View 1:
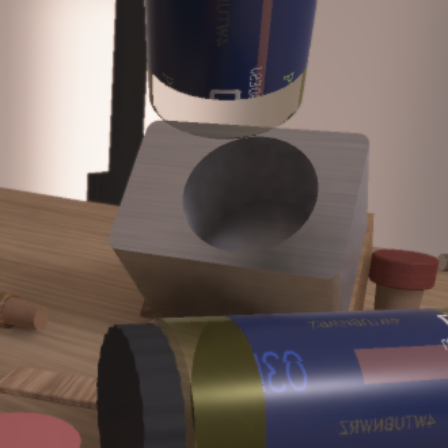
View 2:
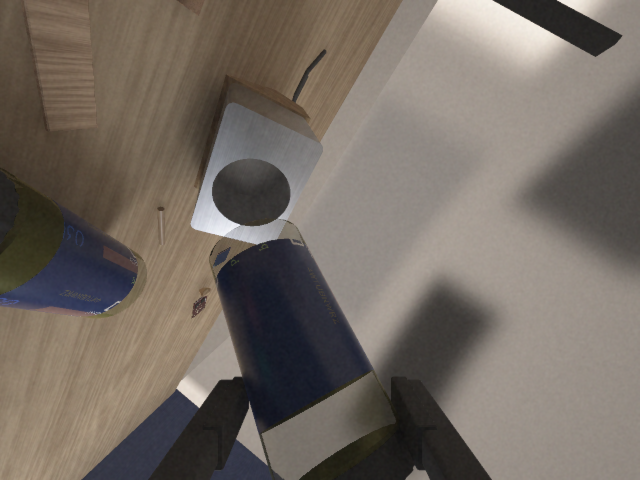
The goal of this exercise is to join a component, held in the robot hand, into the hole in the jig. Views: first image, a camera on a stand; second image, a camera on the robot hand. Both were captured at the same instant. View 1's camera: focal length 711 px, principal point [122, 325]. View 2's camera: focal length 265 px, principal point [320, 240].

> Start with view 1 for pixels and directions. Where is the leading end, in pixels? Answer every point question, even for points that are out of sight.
[224, 96]
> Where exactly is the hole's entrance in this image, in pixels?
[248, 192]
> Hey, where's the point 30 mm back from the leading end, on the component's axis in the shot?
[228, 22]
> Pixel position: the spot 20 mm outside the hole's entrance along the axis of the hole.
[242, 168]
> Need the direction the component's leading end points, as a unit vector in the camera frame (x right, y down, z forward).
[0.06, 0.63, 0.77]
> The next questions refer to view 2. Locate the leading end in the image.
[256, 248]
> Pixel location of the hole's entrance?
[252, 195]
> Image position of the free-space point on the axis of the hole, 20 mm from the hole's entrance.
[253, 208]
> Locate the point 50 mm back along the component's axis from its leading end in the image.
[285, 317]
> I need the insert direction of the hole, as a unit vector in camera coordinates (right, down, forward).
[-0.23, -0.62, 0.75]
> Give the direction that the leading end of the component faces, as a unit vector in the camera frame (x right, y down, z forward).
[-0.44, -0.75, 0.49]
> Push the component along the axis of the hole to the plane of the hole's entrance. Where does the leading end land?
[252, 195]
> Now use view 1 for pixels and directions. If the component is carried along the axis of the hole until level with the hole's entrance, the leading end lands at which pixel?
[248, 192]
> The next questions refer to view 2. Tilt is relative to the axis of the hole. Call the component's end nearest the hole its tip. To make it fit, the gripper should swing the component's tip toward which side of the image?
Right
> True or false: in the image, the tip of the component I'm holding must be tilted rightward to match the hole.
True
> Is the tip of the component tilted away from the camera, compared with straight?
No
